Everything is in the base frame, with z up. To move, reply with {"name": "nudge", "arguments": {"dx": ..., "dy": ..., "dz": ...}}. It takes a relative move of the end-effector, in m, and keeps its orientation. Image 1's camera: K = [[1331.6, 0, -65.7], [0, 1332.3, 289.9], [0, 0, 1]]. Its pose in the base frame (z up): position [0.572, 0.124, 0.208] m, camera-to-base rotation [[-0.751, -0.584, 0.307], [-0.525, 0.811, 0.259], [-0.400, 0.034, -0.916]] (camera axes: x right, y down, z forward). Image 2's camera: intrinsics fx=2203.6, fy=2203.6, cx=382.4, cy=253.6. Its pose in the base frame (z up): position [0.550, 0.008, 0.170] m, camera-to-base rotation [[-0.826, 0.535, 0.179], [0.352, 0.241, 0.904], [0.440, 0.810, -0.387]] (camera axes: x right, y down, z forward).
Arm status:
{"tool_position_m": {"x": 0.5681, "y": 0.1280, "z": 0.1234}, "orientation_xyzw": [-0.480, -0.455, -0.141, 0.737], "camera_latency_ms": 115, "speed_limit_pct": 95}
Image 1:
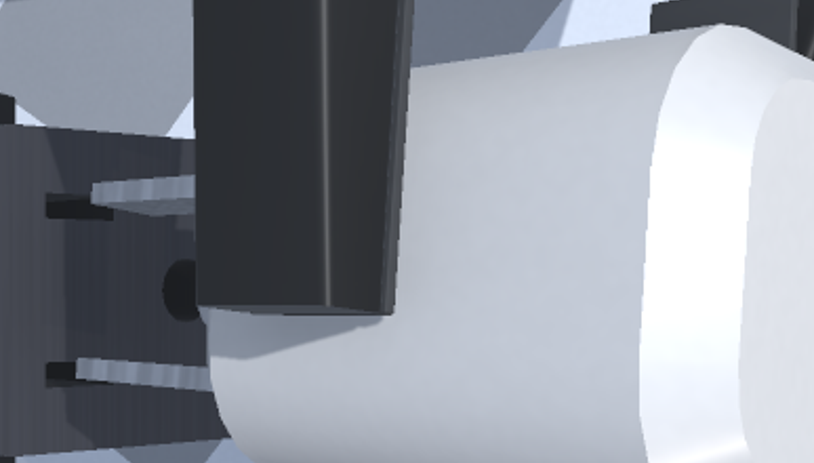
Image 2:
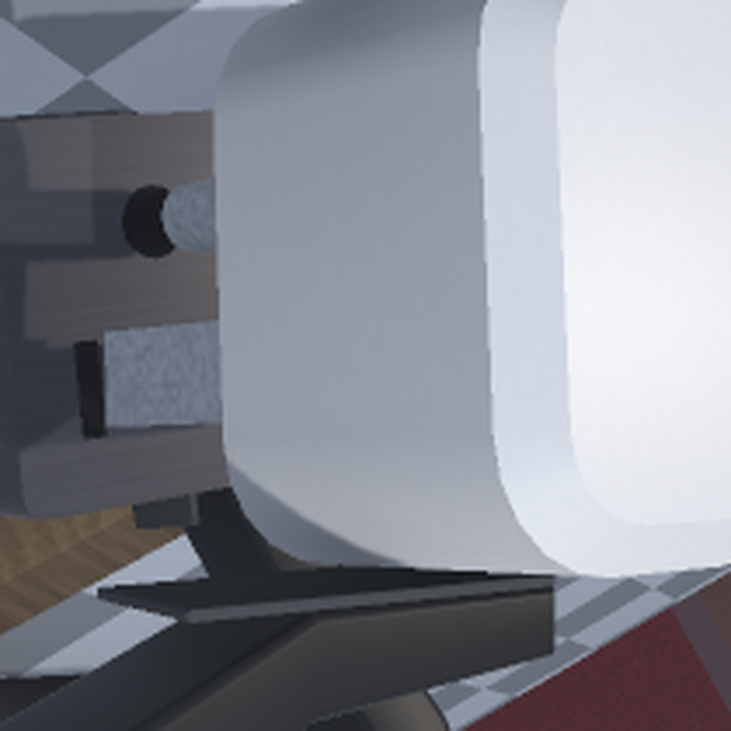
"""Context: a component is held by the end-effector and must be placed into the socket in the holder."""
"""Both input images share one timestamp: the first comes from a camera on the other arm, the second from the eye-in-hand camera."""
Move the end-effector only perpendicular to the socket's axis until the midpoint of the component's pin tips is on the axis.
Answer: {"name": "nudge", "arguments": {"dx": 0.0001, "dy": -0.0001, "dz": 0.0000}}
